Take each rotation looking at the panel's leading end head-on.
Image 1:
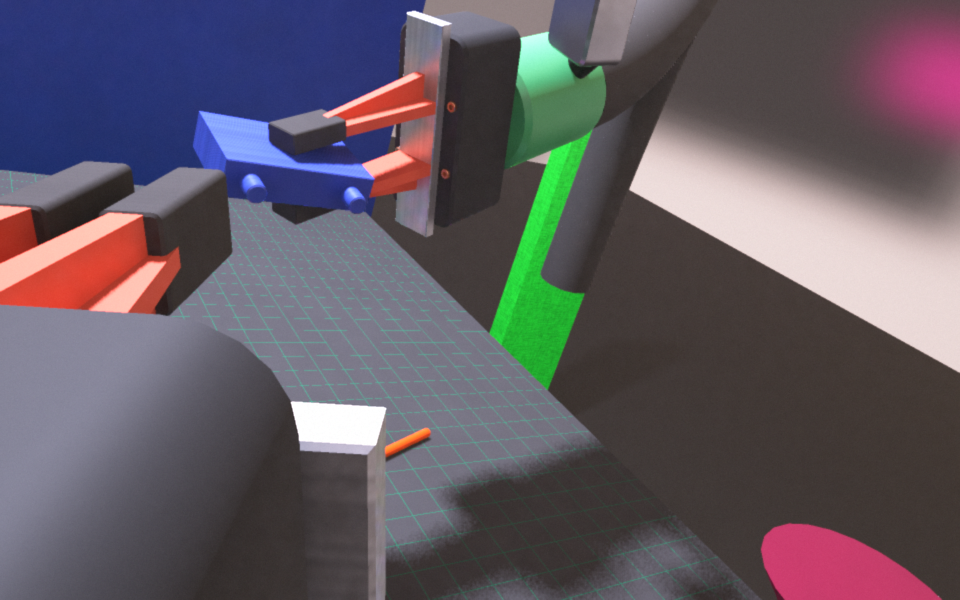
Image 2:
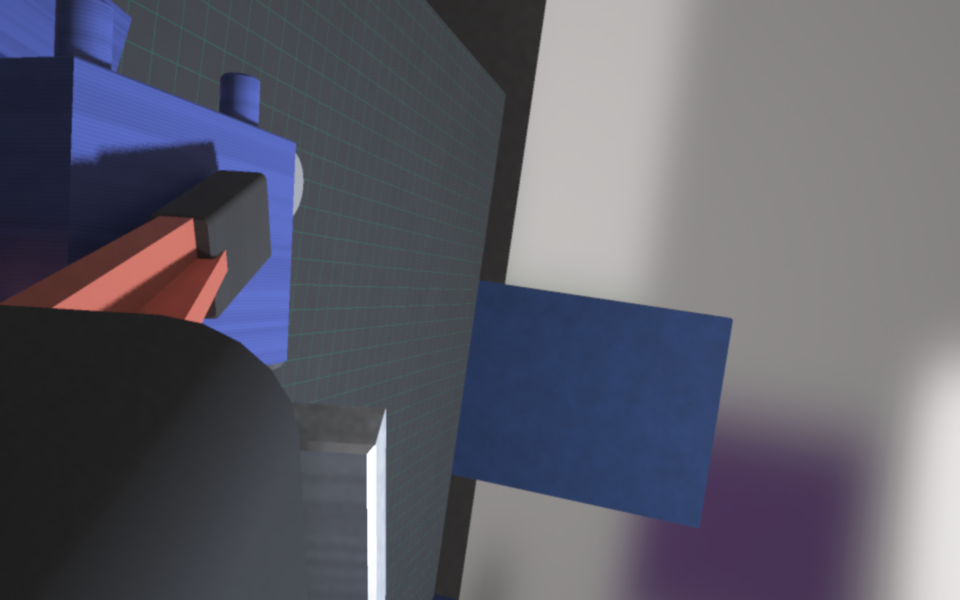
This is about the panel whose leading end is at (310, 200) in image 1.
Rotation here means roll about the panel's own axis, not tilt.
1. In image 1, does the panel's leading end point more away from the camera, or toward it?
toward
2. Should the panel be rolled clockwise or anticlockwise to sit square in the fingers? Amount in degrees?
anticlockwise, 14.6°
